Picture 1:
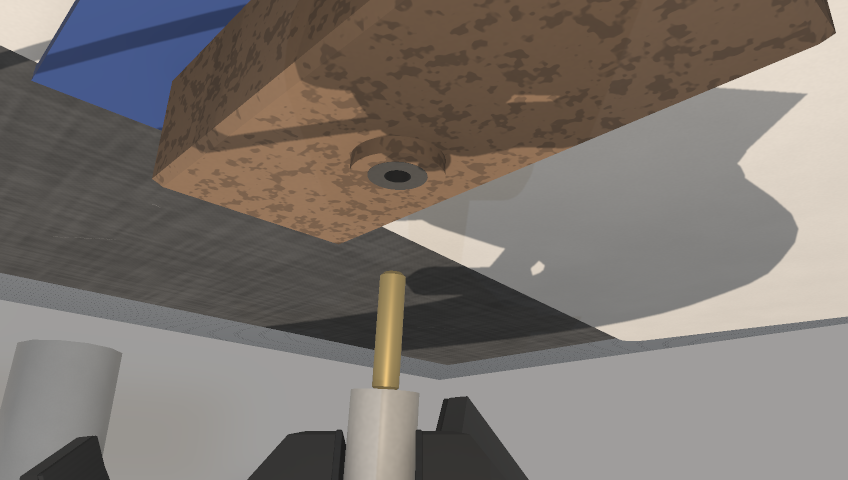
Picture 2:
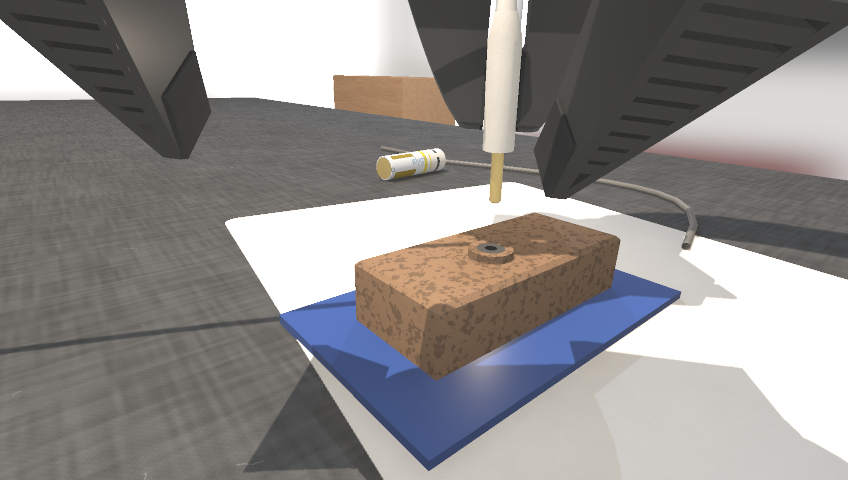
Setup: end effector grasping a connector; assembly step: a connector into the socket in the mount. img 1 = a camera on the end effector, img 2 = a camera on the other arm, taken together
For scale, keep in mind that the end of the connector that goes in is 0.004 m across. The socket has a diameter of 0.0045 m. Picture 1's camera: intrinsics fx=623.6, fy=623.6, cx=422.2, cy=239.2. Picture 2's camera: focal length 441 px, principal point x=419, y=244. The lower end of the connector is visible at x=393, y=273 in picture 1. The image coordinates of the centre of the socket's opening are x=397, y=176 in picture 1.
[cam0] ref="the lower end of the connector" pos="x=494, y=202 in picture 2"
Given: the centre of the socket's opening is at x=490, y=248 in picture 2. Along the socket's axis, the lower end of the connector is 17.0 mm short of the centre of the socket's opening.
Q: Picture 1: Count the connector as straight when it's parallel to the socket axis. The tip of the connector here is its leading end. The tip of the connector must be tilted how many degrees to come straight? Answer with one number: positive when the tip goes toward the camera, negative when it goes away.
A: -4°

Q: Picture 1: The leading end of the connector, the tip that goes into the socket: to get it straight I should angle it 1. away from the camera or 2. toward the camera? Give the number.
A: 1

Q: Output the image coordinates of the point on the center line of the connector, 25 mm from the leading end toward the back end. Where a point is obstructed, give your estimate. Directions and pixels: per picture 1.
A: x=381, y=441

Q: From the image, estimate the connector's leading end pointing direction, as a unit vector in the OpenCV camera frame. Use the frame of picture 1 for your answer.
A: [0.05, -0.95, 0.30]

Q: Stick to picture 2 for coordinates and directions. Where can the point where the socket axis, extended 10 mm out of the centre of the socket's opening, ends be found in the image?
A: x=493, y=221

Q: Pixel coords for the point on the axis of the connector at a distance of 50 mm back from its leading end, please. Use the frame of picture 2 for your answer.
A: x=504, y=41

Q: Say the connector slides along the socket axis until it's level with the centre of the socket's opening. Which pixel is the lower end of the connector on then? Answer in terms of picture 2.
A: x=490, y=248

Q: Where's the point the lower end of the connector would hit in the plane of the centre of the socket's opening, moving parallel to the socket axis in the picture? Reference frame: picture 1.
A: x=397, y=175
